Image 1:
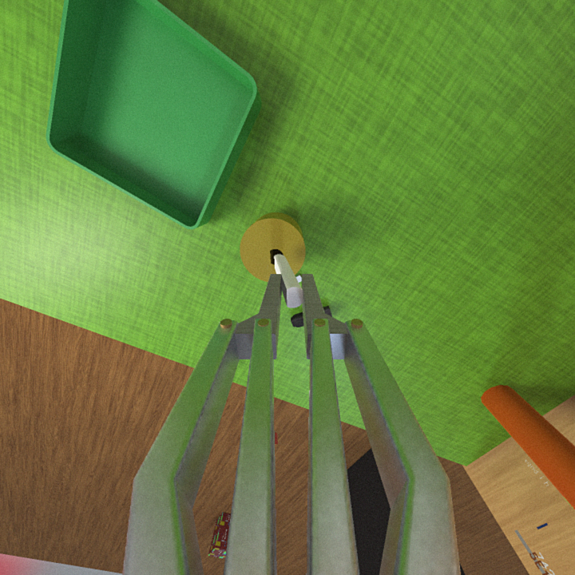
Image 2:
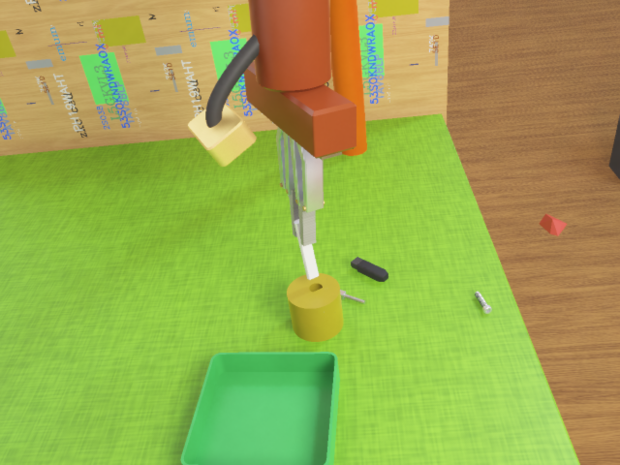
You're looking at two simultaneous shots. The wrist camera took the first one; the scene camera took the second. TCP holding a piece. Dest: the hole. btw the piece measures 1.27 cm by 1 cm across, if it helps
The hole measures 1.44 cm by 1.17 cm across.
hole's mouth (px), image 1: x=275, y=257
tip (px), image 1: x=279, y=261
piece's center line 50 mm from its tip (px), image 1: x=288, y=285
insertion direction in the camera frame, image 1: [0.00, -0.41, 0.91]
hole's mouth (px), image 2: x=315, y=287
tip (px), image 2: x=312, y=276
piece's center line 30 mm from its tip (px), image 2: x=307, y=252
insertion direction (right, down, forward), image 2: [0.11, 0.81, 0.58]
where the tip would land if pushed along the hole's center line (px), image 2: x=314, y=285
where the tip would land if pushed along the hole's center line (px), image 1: x=279, y=257

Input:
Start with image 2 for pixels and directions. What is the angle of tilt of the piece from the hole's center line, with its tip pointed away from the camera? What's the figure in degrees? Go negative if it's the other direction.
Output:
-9

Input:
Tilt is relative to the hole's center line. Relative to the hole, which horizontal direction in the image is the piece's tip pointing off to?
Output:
Right

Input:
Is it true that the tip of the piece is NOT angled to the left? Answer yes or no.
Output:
yes

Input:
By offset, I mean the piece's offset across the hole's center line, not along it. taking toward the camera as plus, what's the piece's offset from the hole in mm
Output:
-3.6 mm

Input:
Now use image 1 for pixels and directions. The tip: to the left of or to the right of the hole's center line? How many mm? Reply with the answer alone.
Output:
right, 3.8 mm

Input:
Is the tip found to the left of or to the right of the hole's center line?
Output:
right
